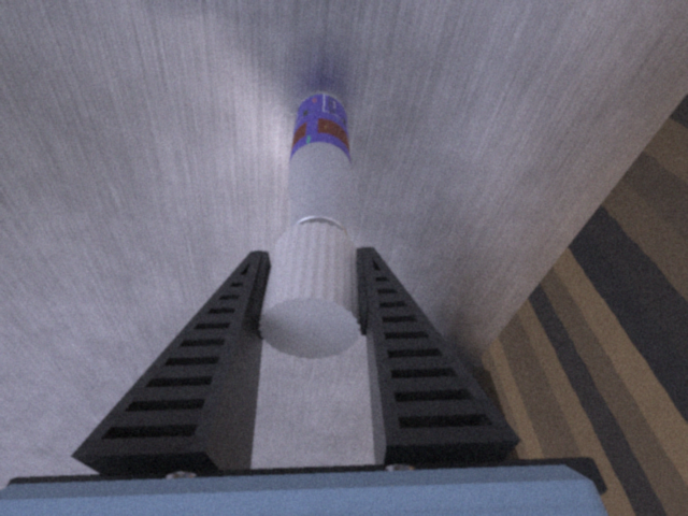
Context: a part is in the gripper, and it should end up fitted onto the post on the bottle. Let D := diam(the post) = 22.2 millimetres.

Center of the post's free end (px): [318, 240]
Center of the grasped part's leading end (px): [316, 254]
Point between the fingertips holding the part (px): [313, 262]
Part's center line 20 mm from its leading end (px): [312, 298]
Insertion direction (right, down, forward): [-0.02, -0.71, 0.71]
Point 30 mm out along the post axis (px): [316, 303]
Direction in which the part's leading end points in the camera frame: [0.01, -0.67, 0.74]
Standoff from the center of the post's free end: 12.2 mm
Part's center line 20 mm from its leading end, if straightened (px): [314, 300]
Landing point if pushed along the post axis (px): [316, 231]
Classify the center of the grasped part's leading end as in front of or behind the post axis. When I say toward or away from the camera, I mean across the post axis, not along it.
In front
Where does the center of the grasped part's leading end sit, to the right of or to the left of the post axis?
Left
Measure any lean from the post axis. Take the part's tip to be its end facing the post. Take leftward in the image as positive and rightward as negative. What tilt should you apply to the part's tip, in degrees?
1.9°
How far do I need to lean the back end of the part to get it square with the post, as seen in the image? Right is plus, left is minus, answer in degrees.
1.9°
